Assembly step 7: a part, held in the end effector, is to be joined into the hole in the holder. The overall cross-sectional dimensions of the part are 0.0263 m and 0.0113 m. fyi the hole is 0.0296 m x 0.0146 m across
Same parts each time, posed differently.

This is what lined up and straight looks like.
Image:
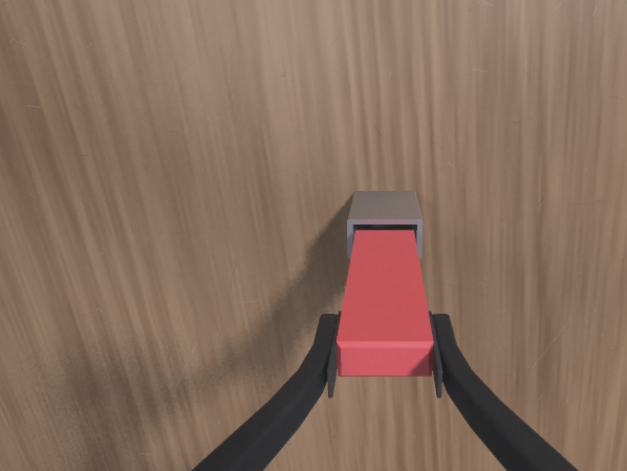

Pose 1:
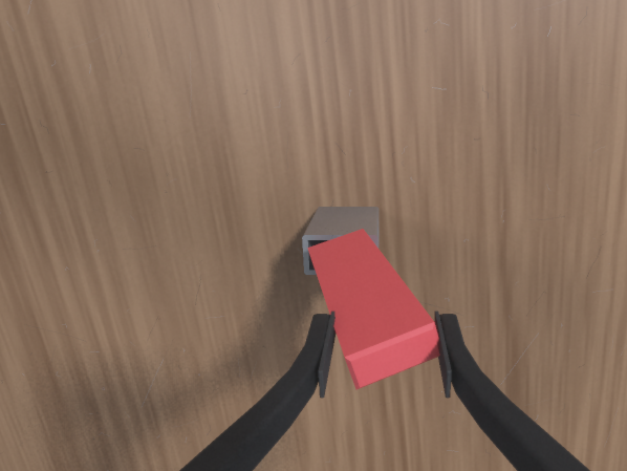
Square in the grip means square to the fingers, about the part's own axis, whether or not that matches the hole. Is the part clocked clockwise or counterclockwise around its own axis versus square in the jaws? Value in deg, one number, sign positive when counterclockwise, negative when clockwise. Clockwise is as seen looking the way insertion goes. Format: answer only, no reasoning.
16
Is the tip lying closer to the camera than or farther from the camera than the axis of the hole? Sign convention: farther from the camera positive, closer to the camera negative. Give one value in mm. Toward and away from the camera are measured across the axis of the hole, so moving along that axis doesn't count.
-4
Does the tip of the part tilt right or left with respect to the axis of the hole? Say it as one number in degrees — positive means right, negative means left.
-14
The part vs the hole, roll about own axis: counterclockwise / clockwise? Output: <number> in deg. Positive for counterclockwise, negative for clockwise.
16
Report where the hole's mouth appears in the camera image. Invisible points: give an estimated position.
[340, 255]
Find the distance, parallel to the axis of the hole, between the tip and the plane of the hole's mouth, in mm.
3 mm

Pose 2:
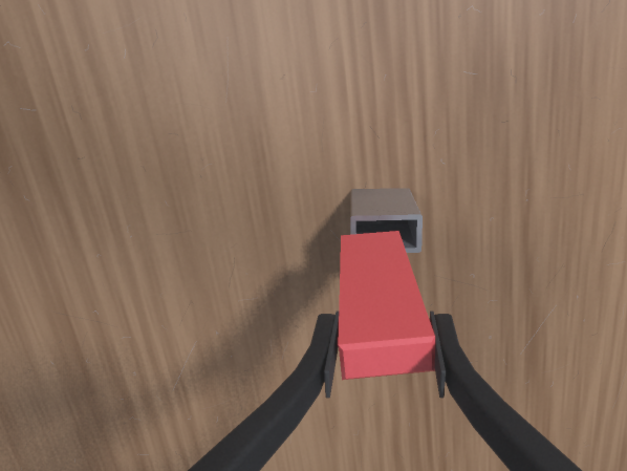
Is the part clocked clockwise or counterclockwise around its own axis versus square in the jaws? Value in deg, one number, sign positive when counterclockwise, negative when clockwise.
3
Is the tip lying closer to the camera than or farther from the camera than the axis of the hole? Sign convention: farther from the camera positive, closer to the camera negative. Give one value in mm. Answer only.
-2
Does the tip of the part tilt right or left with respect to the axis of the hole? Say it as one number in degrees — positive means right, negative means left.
-1
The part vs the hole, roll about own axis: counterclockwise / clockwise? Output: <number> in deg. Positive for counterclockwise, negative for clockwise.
3
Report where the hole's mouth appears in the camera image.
[386, 234]
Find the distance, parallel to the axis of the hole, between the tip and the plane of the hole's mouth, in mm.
14 mm
